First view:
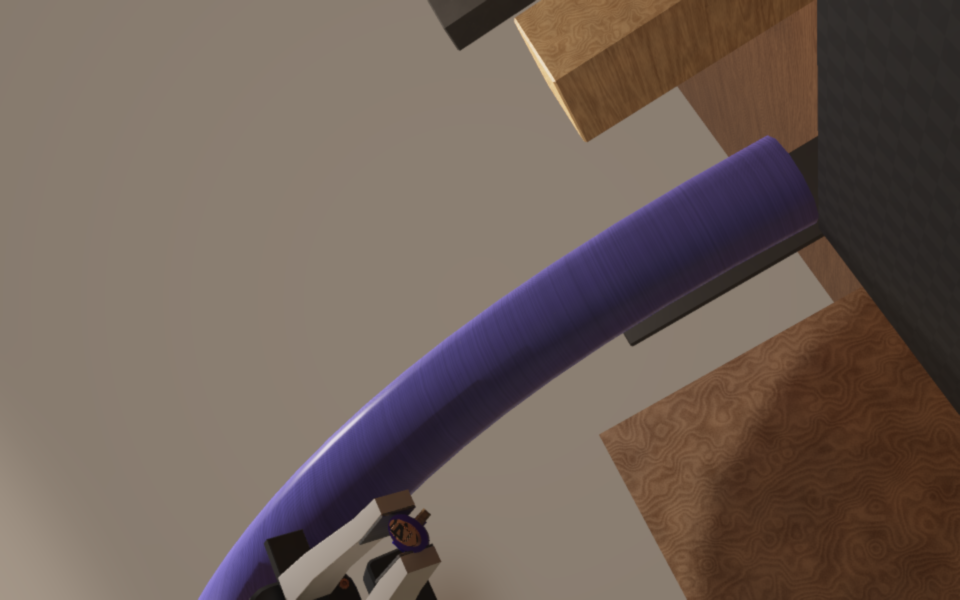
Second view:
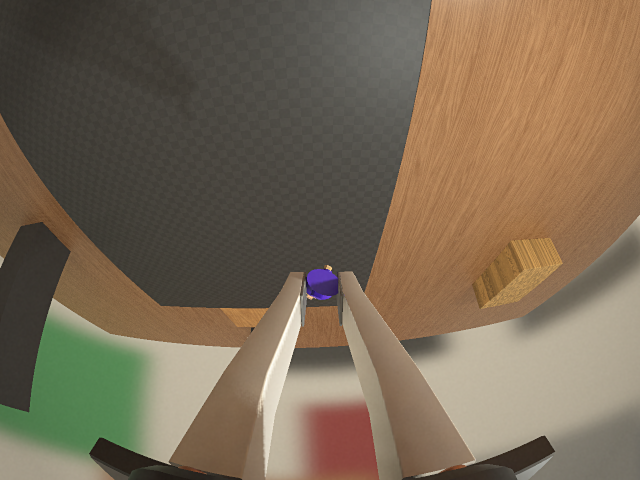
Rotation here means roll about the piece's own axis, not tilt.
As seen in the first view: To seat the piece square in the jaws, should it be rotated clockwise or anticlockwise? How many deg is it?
clockwise, 23°
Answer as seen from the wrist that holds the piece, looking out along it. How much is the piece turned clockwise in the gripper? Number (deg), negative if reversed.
23
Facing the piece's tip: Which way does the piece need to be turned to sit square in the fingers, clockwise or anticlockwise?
clockwise
